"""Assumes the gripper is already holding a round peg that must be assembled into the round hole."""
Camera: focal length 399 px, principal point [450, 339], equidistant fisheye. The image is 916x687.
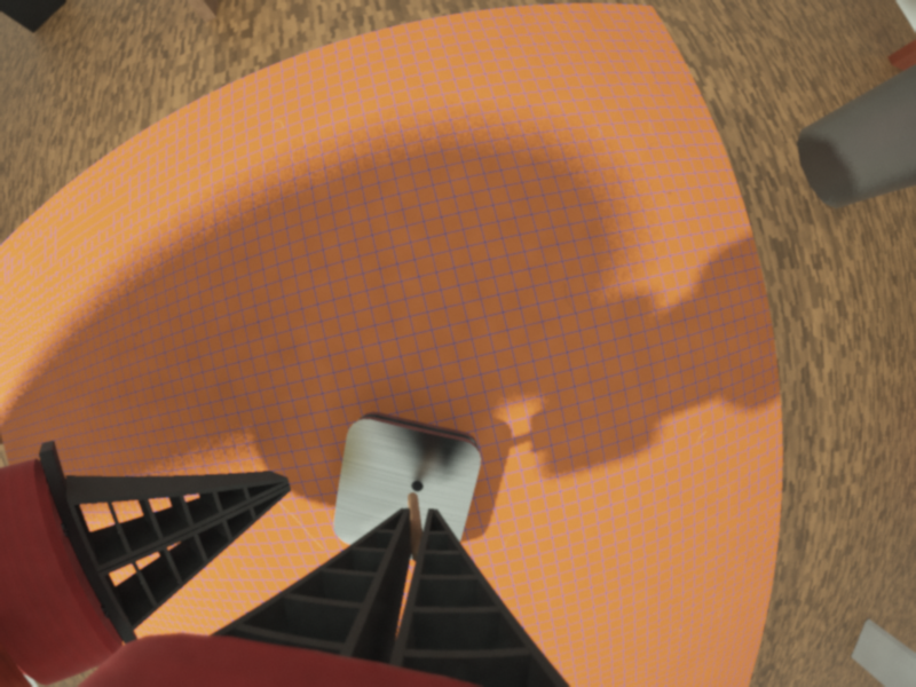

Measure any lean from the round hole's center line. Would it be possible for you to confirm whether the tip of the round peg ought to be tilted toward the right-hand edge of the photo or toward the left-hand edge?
It ought to be tilted toward the right-hand edge.
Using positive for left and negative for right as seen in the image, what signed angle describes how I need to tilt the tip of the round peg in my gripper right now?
-8°
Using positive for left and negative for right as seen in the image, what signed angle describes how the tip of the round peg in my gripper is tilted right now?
8°
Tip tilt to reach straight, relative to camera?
2° toward the camera.
